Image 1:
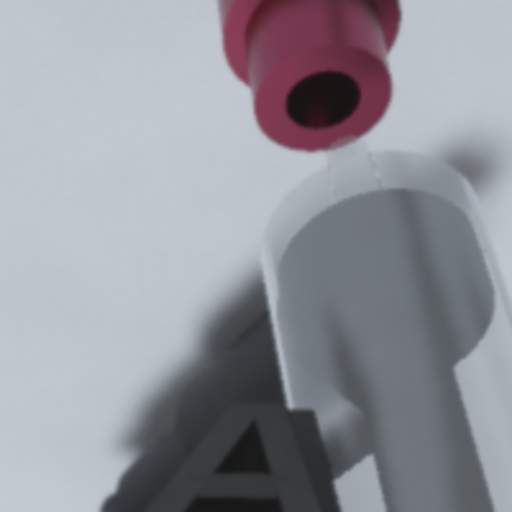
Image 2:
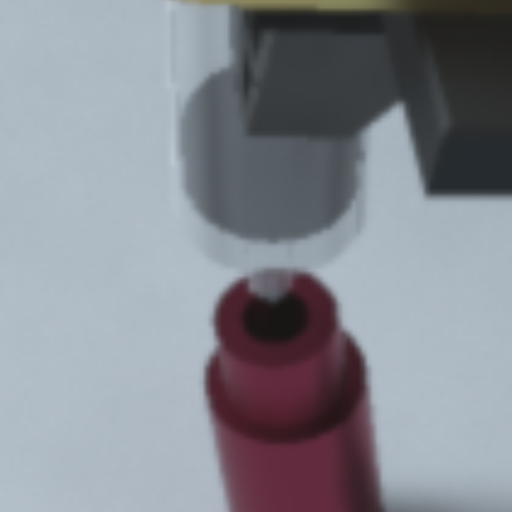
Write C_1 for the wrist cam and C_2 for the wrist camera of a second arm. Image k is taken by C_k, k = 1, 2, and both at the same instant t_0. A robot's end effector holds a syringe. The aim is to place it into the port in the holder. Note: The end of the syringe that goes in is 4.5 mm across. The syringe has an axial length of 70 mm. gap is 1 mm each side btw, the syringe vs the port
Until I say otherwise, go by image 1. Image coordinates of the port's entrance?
(322, 100)

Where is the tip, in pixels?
(347, 154)

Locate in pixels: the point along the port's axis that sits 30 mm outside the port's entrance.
(368, 368)

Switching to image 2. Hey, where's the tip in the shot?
(269, 283)

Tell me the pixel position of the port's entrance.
(276, 317)

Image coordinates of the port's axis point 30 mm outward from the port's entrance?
(240, 93)

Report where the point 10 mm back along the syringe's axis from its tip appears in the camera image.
(270, 210)

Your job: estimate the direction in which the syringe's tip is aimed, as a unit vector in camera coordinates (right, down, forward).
[-0.09, 0.48, 0.87]

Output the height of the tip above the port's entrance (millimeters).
6.5

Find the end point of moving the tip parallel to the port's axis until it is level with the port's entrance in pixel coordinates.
(276, 328)

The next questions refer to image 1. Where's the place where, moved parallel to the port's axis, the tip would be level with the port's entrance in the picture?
(338, 102)

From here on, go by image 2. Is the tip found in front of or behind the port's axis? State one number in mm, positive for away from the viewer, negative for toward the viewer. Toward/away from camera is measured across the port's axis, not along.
-1.4

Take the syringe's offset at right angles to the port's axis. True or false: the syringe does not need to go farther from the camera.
False

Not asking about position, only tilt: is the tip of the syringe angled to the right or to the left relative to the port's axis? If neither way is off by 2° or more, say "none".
left

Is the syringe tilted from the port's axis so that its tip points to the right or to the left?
left
